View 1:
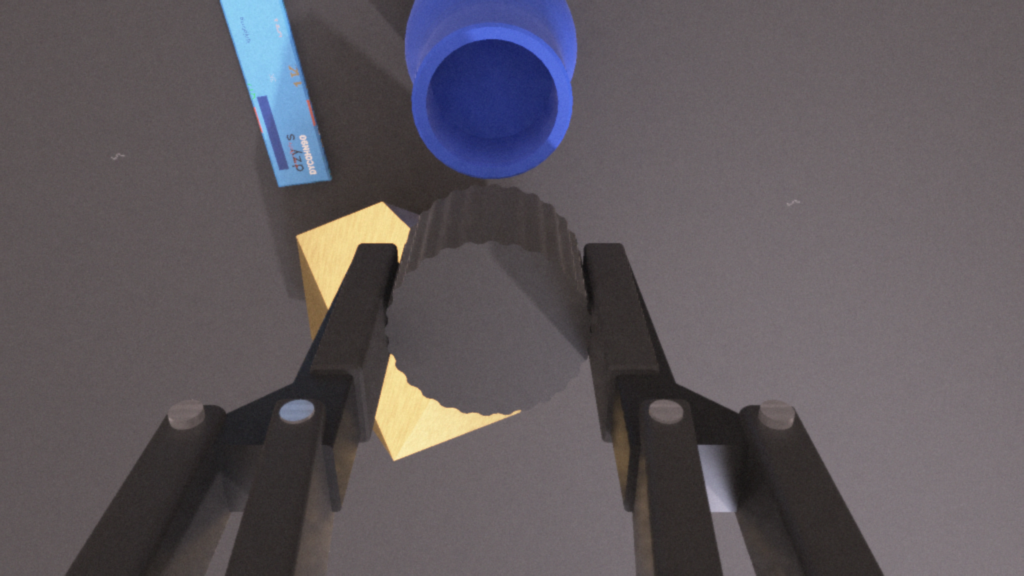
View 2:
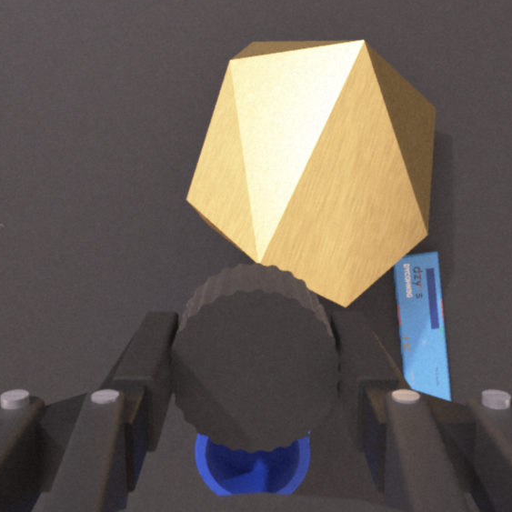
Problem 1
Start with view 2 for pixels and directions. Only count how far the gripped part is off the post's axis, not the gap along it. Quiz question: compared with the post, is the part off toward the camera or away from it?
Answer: Toward it

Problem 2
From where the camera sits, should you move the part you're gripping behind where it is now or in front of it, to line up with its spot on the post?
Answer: Behind

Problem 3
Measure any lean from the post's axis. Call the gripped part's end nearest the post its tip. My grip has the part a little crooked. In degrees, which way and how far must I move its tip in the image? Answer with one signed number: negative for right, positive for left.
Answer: -2°

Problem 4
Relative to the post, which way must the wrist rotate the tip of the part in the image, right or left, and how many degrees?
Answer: Right, 2 degrees

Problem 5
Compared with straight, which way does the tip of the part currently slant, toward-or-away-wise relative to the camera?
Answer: Toward the camera

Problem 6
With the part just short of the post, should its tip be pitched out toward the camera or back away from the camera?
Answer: Back away from the camera
